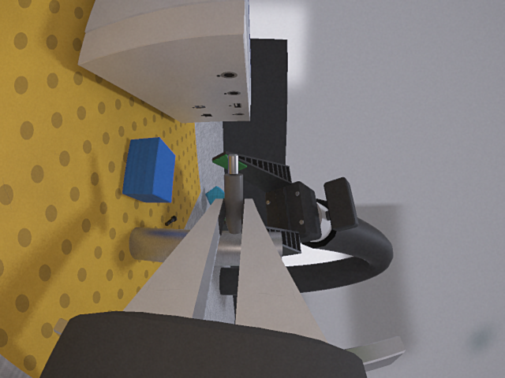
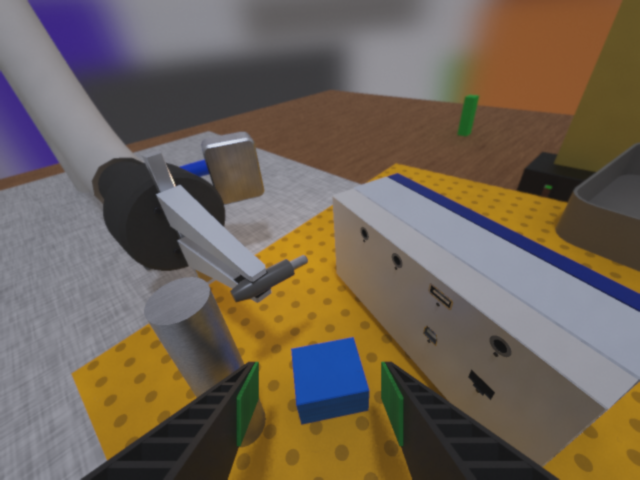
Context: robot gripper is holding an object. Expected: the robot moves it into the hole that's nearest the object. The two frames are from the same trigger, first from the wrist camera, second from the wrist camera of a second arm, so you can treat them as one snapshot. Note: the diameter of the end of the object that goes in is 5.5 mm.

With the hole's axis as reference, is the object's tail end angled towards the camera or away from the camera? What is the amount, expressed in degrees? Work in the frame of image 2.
Towards, 6°

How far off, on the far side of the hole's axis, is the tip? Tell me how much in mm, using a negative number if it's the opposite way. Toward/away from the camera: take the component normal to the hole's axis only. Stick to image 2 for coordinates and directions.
-4.5

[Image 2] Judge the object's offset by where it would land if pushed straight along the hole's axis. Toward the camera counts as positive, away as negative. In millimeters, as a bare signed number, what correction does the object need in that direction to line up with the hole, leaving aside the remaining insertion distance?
-4.5

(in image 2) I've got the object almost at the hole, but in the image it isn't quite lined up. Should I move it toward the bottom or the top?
top

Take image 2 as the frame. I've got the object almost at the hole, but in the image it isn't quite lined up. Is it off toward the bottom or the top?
bottom
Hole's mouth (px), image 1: (229, 75)
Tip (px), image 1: (232, 154)
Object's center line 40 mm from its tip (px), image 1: (234, 224)
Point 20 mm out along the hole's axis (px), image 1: (228, 110)
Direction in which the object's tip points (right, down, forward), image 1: [0.00, -0.97, -0.25]
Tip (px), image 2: (306, 258)
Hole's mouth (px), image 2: (364, 233)
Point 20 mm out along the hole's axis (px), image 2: (337, 244)
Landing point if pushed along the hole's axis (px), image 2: (368, 233)
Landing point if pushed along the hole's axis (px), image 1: (233, 77)
